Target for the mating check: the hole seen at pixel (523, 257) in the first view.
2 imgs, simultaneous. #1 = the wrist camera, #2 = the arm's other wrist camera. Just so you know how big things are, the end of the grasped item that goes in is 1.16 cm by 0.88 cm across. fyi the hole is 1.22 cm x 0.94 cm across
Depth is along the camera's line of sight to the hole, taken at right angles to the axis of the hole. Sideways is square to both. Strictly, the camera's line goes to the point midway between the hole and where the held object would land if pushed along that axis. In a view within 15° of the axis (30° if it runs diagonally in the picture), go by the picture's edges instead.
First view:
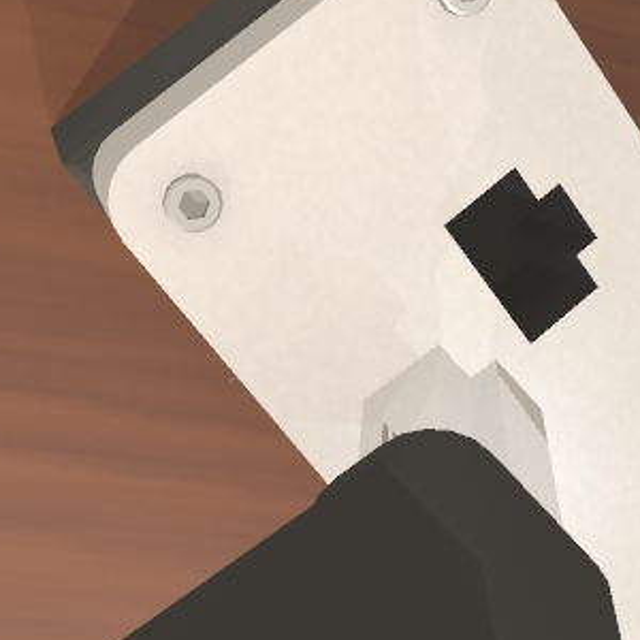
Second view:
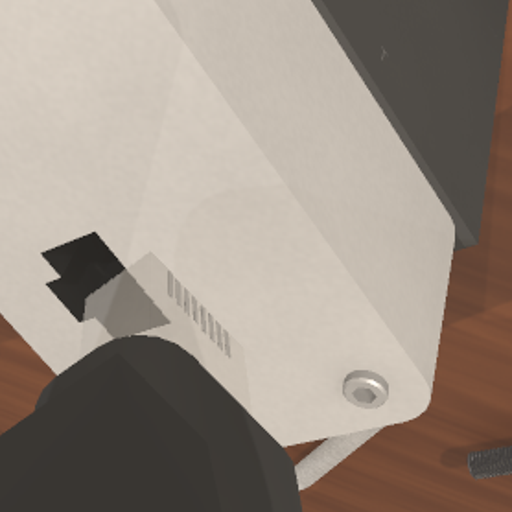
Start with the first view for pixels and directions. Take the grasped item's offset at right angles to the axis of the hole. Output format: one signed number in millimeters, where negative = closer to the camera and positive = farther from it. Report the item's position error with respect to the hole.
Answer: -2.8
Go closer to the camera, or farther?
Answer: Farther.
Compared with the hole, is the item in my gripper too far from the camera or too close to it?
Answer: It's too close to the camera.
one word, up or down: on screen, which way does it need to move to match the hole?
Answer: up
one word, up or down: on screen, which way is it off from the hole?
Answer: down
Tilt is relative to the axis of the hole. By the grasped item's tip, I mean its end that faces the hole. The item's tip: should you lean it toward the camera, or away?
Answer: toward
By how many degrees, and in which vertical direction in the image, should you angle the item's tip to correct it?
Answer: 21° down
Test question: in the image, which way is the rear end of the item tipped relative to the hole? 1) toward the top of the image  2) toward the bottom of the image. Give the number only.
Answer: 2
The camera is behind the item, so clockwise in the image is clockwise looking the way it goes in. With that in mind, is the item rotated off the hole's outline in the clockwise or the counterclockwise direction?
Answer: It's rotated off in the counterclockwise direction.
